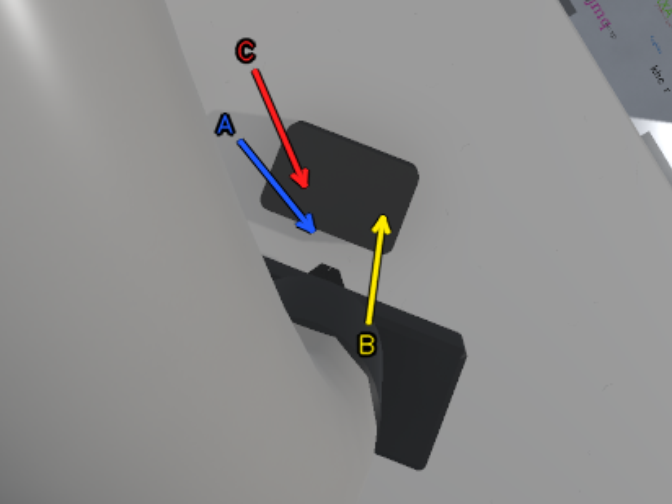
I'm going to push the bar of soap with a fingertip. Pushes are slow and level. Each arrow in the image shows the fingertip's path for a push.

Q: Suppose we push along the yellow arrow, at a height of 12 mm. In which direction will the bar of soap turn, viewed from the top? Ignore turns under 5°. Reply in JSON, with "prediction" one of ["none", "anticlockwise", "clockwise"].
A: {"prediction": "anticlockwise"}
